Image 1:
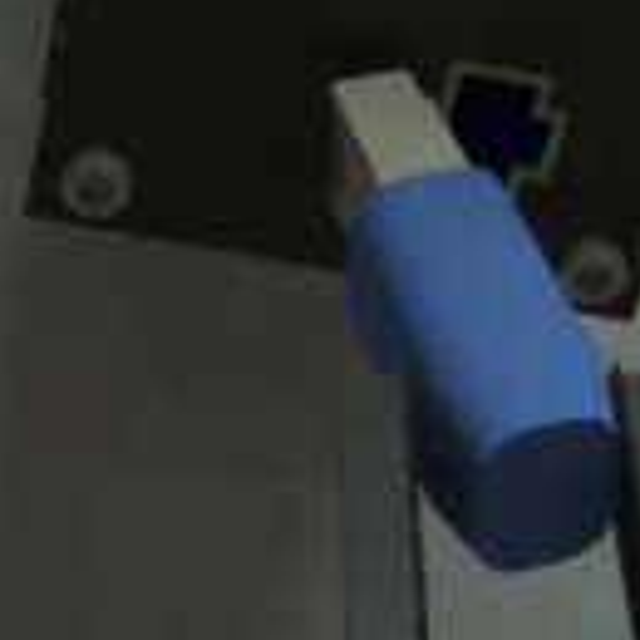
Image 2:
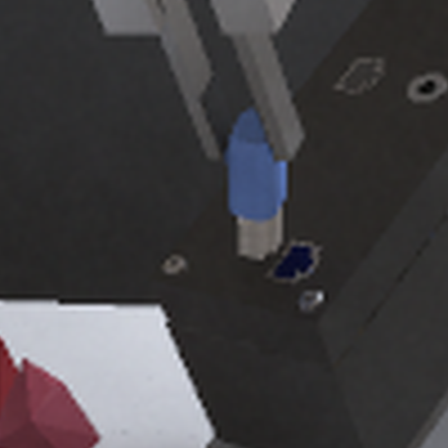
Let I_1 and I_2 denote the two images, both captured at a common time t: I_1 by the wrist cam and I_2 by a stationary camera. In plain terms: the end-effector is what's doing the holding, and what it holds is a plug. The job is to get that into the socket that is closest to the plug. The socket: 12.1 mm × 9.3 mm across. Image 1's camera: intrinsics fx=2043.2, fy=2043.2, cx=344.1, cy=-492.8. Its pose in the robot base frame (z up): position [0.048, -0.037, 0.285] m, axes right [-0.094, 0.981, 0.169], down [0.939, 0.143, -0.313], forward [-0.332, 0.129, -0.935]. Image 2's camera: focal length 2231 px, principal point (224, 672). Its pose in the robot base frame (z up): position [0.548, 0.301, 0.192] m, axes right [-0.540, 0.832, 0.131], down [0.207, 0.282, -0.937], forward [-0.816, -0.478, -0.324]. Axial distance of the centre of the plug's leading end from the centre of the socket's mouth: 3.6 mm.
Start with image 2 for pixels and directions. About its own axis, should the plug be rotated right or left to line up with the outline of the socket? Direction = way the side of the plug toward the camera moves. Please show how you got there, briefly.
Across its tip, its midline runs from (243, 238) to (274, 246)
Matched to the socket, that would run from (245, 236) to (273, 248)
So it's rolled about 13° right
Answer: Left
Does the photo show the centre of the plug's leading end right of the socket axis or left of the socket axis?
Left
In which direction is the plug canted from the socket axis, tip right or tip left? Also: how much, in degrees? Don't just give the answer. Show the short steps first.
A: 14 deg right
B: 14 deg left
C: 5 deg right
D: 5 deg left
Tip at (259, 242)
30 mm back along its center line: (256, 157)
If it were straight, that would be at (225, 156)
The difference has a component of 28.7 px right
At about 3.97 px/mm, that's 28.7 / 3.97 = 7.2 mm
Its rear end leans asin(7.2 / 30) = 14° that way, so its tip points left
Answer: B
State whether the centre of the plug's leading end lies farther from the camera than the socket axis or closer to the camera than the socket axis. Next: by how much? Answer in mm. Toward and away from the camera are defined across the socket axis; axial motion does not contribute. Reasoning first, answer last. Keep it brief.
Image 2: tip at (259, 242), socket at (293, 262)
Image 1: tip at (368, 133), socket at (483, 134)
Let g be the gap along the axis, d the offset away from image 2's camera, and s the offset to the right in image 2
s ≈ -6.6 mm
In image 2 it looks 8.0 mm out along the axis: 0.76 g + 0.65 d = 8.0
In image 1 it looks -1.1 mm out along the axis: 0.63 g - 0.7 d - 0.34 s = -1.1
Solving: g = 3.6 mm, d = 8.1 mm
Answer: Farther, 8.1 mm
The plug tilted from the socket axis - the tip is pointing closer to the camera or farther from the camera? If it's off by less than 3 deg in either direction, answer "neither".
Farther
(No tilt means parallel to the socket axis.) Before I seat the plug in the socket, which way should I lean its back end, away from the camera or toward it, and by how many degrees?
Away from the camera, by 7 degrees.
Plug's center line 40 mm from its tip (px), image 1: (547, 495)
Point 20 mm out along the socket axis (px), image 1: (504, 304)
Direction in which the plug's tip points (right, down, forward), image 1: [-0.29, -0.32, 0.90]
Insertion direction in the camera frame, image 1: [-0.02, -0.37, 0.93]
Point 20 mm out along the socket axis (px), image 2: (272, 205)
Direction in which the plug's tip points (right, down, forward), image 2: [0.03, 0.56, 0.83]
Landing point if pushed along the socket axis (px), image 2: (262, 252)
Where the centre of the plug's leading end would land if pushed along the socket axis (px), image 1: (366, 106)
